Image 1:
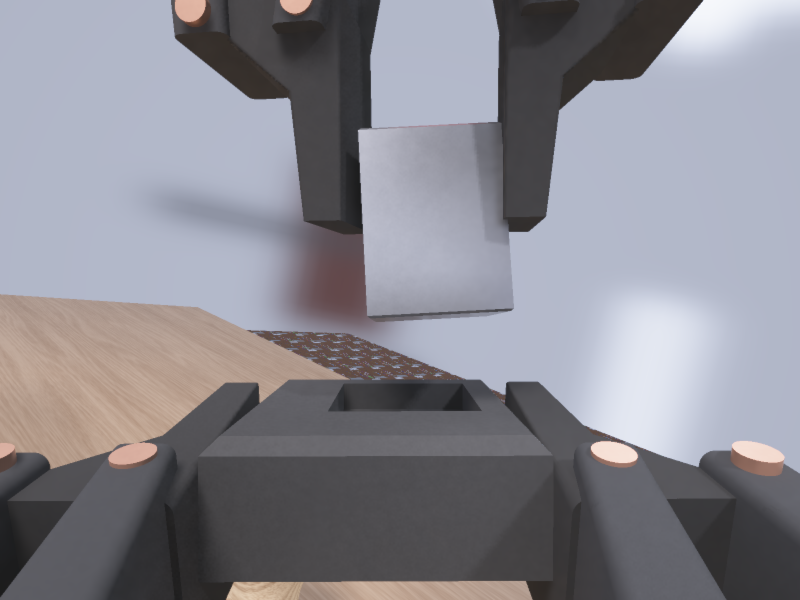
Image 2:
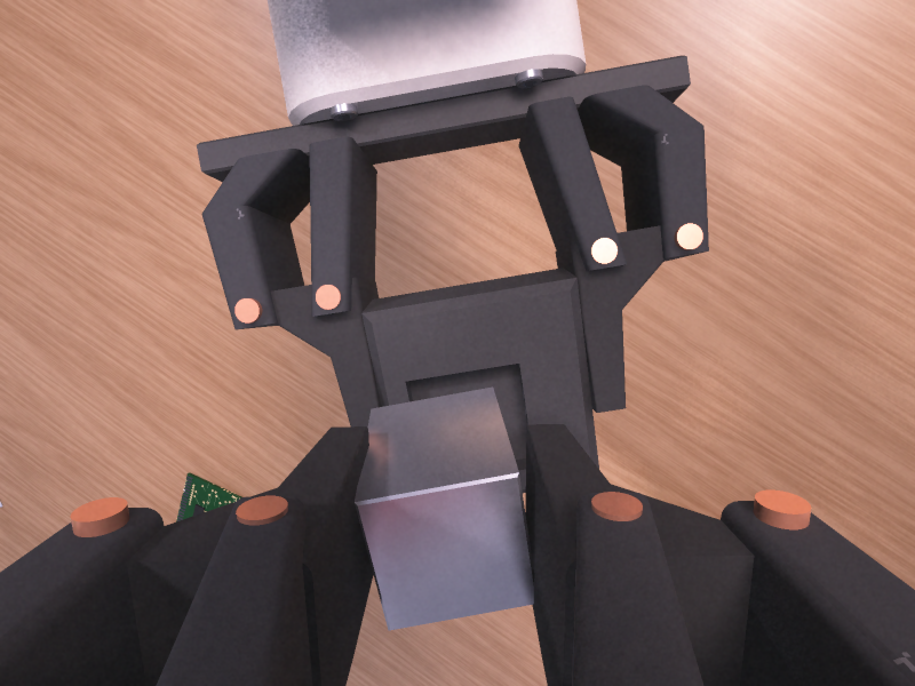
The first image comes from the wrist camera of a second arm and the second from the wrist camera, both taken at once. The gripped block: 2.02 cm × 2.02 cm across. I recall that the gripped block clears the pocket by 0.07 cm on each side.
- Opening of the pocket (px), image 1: (403, 395)
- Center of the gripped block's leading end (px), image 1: (435, 317)
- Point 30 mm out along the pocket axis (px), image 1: (403, 207)
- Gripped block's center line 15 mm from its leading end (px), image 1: (429, 223)
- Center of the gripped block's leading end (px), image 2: (442, 450)
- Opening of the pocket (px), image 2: (471, 425)
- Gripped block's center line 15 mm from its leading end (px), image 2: (446, 502)
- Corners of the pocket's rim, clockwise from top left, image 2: (405, 381), (519, 363), (534, 467), (426, 484)
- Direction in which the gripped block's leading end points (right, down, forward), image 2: [-0.06, -0.32, 0.94]
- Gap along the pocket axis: 12.6 mm
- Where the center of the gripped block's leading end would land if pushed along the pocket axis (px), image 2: (444, 422)
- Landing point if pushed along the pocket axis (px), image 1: (435, 397)
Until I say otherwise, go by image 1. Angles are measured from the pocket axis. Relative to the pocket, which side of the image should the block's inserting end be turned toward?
Left
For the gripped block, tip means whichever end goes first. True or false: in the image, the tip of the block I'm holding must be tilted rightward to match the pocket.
False
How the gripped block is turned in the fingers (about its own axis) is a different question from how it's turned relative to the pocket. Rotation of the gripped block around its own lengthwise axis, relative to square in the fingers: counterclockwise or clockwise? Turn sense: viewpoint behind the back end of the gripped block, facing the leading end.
Counterclockwise
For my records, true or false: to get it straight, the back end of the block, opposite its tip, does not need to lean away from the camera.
True
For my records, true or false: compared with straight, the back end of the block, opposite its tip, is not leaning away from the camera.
False
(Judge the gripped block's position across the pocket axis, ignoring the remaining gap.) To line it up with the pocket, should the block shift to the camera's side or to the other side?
the other side
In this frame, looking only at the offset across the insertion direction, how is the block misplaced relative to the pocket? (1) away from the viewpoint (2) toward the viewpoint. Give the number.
2
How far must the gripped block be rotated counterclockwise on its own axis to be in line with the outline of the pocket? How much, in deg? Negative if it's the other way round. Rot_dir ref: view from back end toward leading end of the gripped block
0
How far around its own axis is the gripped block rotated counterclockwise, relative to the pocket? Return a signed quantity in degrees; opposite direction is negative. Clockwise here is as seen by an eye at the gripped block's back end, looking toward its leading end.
0
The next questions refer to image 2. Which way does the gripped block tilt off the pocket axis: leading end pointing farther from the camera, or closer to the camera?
Closer
